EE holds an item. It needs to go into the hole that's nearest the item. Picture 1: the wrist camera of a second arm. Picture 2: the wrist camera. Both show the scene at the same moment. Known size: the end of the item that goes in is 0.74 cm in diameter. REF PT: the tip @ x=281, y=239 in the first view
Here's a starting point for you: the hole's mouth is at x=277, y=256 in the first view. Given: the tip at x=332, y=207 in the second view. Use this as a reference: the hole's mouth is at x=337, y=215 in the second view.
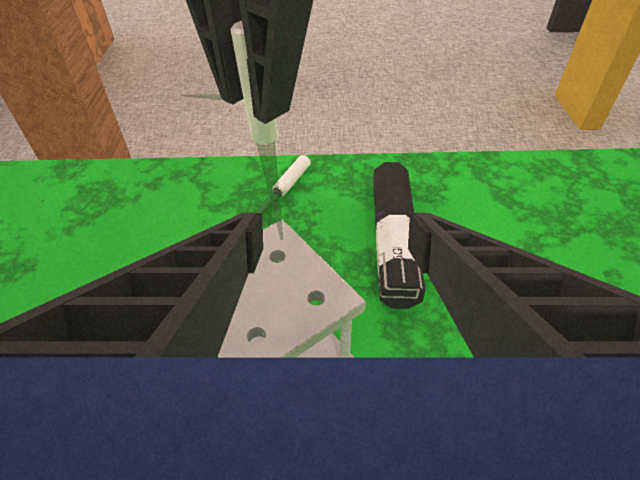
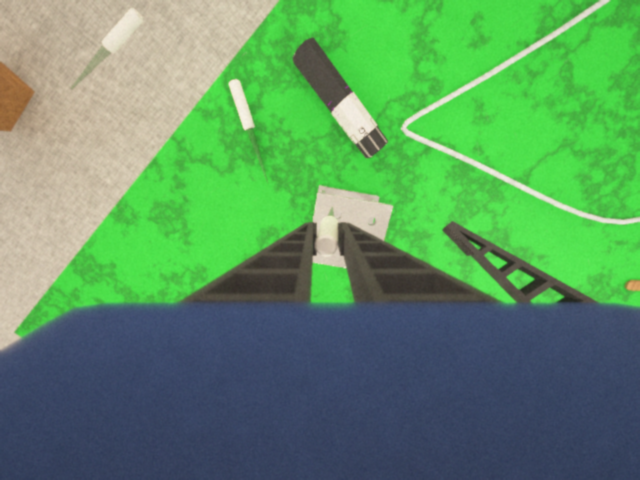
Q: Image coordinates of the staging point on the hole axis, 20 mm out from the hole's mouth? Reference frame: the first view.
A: x=273, y=226
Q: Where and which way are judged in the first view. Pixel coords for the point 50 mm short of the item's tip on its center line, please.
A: x=266, y=149
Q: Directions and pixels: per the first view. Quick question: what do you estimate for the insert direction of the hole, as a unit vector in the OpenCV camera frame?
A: [0.01, 0.68, 0.73]
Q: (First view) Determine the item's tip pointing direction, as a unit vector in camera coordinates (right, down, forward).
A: [0.06, 0.71, 0.70]
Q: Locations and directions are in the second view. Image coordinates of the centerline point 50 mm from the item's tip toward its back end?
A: x=329, y=222
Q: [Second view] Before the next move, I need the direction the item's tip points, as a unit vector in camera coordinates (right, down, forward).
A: [0.08, -0.30, 0.95]
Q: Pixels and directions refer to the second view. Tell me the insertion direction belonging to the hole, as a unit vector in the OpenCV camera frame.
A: [0.02, -0.30, 0.95]
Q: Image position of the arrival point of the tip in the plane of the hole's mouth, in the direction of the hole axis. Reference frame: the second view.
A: x=332, y=206
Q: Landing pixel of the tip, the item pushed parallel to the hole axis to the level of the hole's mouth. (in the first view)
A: x=282, y=243
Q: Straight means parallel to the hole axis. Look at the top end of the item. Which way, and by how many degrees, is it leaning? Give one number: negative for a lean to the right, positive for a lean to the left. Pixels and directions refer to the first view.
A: +2°
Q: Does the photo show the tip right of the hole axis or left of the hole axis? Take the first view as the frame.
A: right
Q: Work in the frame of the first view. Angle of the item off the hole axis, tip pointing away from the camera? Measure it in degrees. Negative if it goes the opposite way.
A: -3
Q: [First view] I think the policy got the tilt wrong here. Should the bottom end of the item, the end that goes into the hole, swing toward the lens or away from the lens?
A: away
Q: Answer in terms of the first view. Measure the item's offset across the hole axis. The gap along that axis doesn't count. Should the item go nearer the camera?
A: Yes
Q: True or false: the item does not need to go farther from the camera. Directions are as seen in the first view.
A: True
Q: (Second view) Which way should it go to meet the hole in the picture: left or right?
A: Right
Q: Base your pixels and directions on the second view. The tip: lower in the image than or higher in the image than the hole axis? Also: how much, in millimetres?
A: higher, 7.2 mm
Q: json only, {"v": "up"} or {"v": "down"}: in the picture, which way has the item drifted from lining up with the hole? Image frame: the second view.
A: {"v": "up"}
